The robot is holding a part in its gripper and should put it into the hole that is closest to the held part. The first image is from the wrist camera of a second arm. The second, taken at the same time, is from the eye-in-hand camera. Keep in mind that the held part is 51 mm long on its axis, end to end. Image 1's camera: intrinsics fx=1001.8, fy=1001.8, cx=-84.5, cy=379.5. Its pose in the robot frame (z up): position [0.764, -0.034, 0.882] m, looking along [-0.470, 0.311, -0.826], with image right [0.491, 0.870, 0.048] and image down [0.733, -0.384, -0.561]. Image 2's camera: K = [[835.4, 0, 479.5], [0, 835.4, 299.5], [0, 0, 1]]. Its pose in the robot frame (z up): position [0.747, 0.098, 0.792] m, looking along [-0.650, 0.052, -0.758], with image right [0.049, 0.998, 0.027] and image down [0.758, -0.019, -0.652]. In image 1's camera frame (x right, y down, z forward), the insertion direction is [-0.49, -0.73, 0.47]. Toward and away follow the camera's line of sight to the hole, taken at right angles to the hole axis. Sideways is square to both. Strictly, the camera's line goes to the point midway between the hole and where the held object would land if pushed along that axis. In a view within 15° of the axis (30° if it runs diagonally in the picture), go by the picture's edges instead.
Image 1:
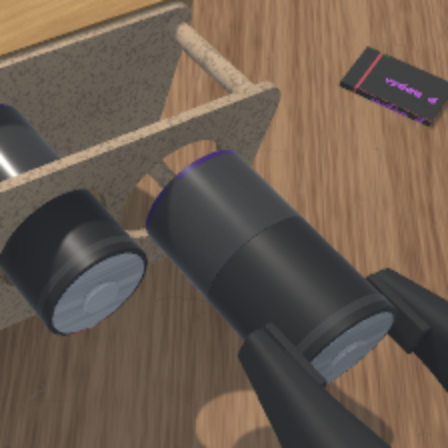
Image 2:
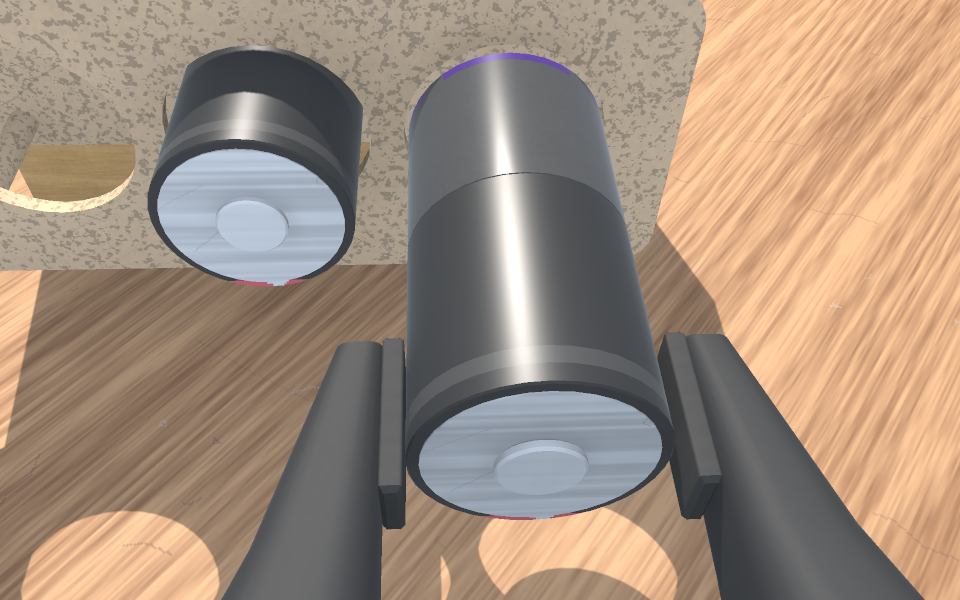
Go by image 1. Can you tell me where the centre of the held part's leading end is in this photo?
(192, 195)

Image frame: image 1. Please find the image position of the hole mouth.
(171, 190)

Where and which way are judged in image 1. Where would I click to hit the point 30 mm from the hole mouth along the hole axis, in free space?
(255, 278)

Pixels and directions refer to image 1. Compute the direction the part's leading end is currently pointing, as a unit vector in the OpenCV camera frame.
[-0.49, -0.73, 0.47]

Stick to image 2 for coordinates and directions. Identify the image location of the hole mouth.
(504, 132)

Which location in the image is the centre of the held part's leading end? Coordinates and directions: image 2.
(504, 135)

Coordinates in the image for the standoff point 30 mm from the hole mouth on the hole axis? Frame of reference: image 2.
(520, 288)

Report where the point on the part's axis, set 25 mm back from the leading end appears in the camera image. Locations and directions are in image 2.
(519, 271)

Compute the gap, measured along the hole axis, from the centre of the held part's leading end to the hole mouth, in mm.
6.3

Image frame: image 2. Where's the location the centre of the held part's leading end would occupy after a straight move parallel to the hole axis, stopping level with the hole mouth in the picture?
(501, 106)

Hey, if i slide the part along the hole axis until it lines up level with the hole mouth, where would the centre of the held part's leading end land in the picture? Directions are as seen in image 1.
(175, 177)

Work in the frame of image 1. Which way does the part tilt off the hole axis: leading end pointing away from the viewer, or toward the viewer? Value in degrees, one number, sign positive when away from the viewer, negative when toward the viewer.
0

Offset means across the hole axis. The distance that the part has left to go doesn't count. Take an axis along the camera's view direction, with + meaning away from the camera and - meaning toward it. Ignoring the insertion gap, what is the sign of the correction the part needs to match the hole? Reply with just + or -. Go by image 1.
+

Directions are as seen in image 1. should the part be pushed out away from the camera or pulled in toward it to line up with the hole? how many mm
pushed out away from the camera, 3.8 mm
